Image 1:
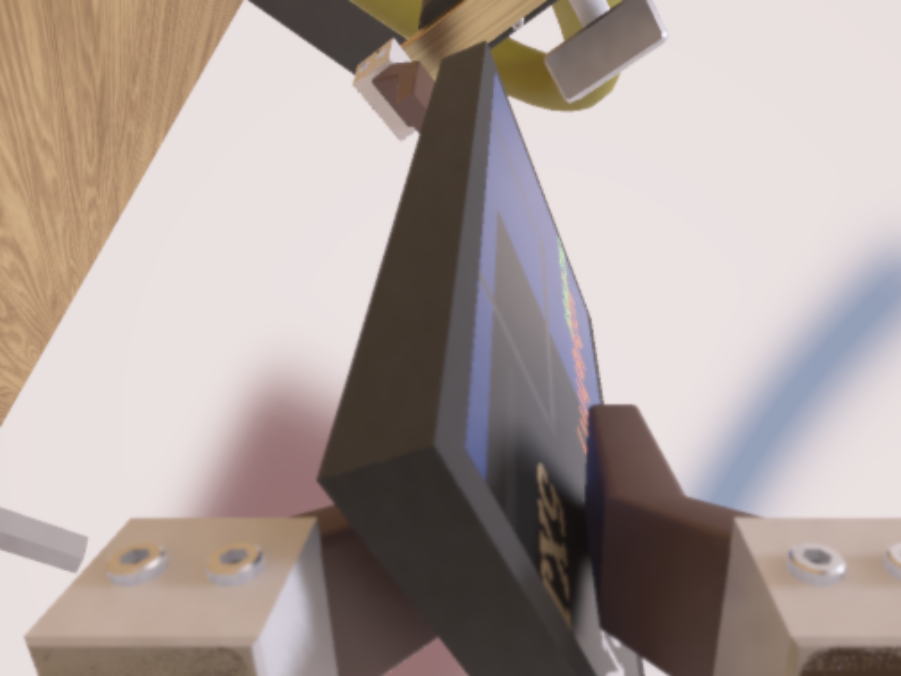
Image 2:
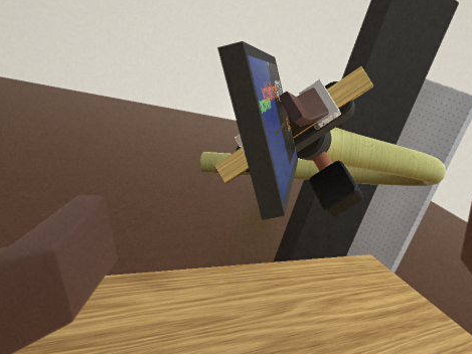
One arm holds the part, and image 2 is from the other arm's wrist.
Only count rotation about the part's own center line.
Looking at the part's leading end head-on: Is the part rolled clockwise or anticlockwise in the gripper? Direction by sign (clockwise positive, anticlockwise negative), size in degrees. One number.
21
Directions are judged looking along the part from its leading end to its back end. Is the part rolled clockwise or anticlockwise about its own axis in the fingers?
Clockwise
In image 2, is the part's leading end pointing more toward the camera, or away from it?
Toward
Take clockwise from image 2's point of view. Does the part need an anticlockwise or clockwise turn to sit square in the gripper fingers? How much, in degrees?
21° anticlockwise
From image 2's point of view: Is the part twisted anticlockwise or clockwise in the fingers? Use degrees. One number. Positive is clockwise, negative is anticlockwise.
21
